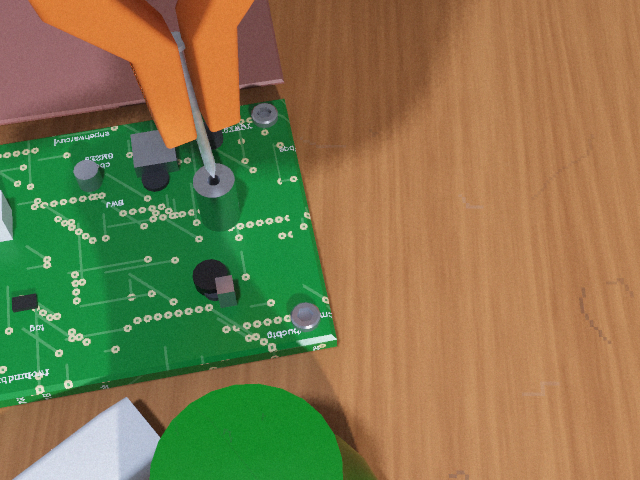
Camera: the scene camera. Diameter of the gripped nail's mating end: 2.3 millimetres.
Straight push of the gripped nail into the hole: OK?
Not yet. Swing the gripped nail's upper end 4° to the right and 9° nearer to the camera, pivoting on its leading end. Shift the gripped nail 0.06 cm further from the camera. Then push it straight in.
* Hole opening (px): [213, 180]
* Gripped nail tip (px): [213, 177]
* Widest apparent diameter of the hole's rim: 13 px
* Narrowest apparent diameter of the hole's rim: 11 px
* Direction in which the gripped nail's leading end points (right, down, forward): [0.12, 0.63, 0.77]
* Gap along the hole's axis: 0.19 cm
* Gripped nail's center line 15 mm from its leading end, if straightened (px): [204, 132]
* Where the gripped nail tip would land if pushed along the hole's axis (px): [214, 182]
